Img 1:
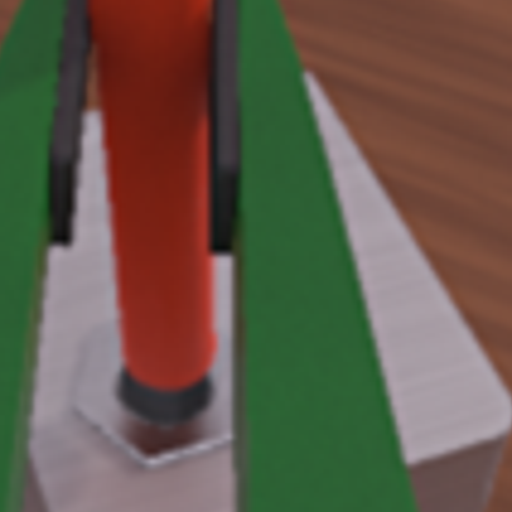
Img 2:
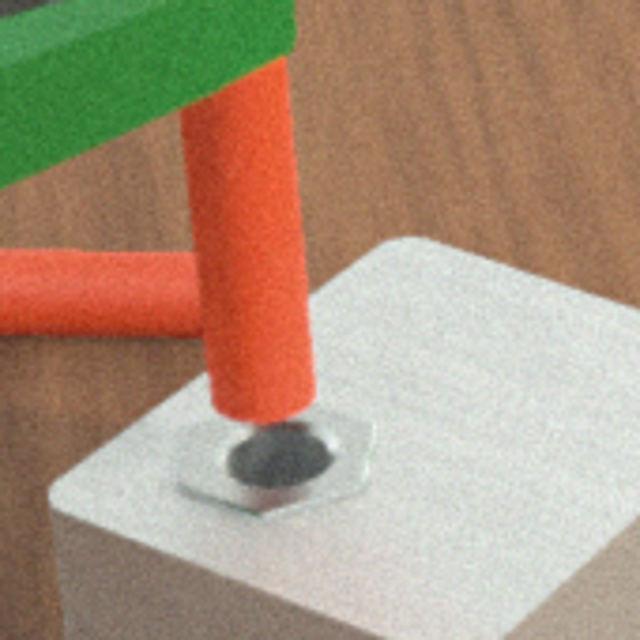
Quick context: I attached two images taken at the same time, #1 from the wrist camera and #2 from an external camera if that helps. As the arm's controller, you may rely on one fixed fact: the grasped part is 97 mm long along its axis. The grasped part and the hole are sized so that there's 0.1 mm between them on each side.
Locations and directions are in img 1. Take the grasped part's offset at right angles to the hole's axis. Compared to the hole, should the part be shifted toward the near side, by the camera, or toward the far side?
Toward the far side, 1.4 mm.
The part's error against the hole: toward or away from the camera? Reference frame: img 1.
Toward
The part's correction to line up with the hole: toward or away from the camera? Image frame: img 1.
Away
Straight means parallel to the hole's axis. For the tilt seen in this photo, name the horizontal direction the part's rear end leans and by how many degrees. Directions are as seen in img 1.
Left, 3°
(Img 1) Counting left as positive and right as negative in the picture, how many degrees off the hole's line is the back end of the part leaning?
3°
